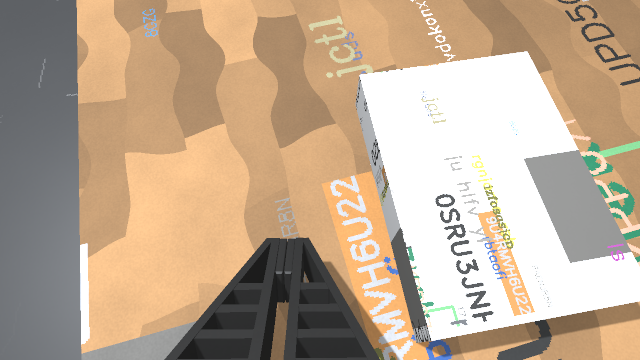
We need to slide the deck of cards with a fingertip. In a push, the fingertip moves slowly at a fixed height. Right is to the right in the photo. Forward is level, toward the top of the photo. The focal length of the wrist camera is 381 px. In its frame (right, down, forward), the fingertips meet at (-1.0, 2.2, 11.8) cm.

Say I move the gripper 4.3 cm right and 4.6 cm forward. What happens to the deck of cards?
It slides, and turns clockwise by about 15° (seen from above).

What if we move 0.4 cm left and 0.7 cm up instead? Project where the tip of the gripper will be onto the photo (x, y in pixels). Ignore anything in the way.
(272, 246)

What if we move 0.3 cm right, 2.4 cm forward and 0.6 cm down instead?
(300, 189)
